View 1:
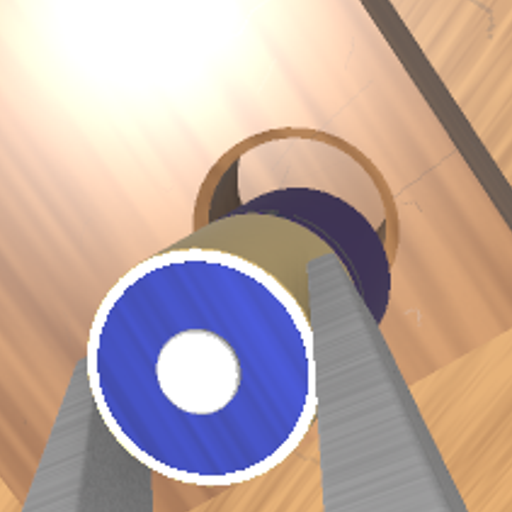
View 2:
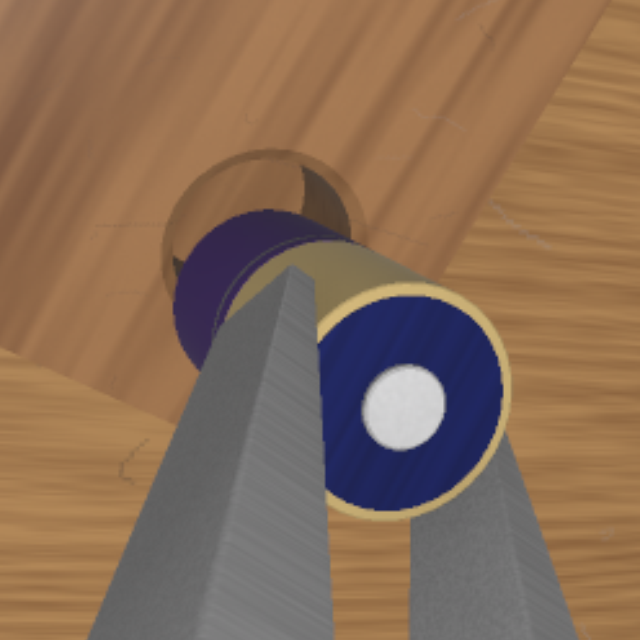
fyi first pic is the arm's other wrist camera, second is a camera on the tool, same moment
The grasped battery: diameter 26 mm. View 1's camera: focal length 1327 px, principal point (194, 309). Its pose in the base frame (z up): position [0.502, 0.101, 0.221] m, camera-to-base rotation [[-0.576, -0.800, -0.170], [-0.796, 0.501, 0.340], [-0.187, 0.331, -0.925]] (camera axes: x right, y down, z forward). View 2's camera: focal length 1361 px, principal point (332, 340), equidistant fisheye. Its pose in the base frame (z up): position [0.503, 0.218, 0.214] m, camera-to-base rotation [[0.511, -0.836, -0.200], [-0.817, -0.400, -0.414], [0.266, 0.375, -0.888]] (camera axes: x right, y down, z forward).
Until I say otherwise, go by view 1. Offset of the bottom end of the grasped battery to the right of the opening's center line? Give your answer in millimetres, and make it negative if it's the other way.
3.2
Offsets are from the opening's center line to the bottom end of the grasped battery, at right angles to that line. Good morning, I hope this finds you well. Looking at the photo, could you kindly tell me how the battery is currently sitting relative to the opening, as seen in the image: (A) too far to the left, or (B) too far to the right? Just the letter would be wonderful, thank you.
B
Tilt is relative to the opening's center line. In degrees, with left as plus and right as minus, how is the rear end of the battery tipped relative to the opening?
+7.6°
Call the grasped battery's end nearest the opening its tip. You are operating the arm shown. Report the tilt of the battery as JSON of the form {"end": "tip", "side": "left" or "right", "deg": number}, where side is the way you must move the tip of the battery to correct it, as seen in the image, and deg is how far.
{"end": "tip", "side": "left", "deg": 7.6}
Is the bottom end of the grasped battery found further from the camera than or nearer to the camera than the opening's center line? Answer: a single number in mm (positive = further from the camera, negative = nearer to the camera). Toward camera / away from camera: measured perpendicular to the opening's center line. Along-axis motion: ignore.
3.0
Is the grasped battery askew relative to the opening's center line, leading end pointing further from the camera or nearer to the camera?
further
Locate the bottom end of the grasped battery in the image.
(299, 279)
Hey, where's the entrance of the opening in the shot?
(294, 230)
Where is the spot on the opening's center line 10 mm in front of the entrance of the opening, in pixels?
(286, 249)
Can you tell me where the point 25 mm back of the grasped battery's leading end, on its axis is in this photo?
(256, 318)
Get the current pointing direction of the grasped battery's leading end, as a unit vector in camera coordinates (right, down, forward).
[0.28, -0.21, 0.94]
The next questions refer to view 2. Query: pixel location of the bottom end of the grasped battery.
(264, 302)
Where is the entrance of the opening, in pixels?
(266, 252)
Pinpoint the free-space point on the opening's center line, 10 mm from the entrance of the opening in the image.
(282, 275)
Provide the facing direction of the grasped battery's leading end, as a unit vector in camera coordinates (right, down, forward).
[-0.33, -0.24, 0.91]
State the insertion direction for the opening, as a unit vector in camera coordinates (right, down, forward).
[-0.27, -0.38, 0.89]
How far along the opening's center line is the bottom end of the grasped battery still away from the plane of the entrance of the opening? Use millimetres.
11.1 mm
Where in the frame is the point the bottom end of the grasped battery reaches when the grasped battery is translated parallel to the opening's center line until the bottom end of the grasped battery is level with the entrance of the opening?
(247, 275)
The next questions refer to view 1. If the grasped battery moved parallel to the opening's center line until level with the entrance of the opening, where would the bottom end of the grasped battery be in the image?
(307, 255)
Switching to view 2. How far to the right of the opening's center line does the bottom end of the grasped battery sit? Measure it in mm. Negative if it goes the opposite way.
-2.8
